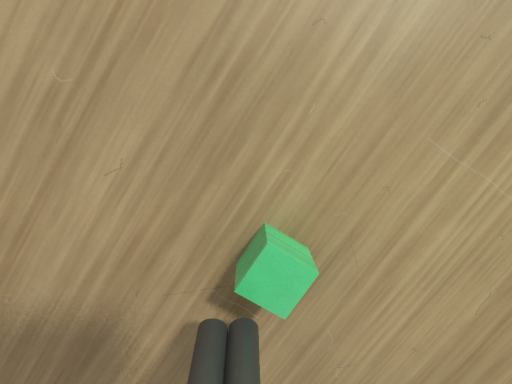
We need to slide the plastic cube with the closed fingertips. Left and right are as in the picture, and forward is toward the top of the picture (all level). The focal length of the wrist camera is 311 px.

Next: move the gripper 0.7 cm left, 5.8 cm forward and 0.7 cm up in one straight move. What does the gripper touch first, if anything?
The plastic cube

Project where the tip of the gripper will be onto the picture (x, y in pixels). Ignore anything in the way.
[204, 210]
